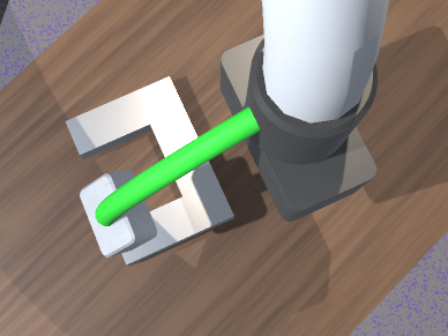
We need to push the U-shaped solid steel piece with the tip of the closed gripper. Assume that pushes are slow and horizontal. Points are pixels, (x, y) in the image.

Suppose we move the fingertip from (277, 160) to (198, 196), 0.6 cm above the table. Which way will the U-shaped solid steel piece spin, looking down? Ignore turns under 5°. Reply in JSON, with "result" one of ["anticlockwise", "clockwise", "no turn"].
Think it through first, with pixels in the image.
In the image, it goes mostly left.
The center of mass is at (158, 165).
The push's line passes below the center of mass.
Pushing left, below the center of mass, turns it clockwise.
Answer: {"result": "clockwise"}
